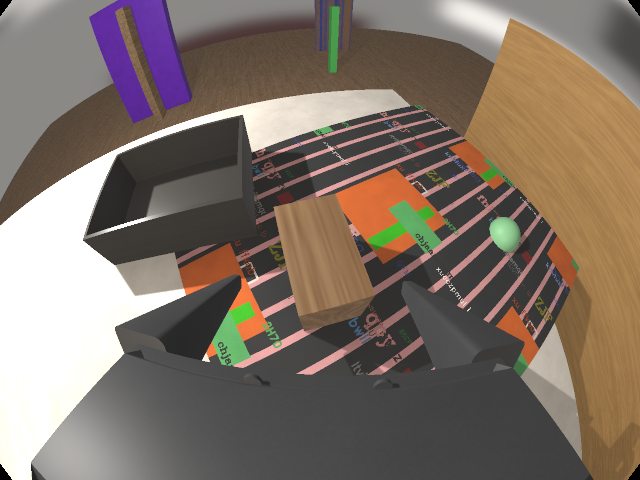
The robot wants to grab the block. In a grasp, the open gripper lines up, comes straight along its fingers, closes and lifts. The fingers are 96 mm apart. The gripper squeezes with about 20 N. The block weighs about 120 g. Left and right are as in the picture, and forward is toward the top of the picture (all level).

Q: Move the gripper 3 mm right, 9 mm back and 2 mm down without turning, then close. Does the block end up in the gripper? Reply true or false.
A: false
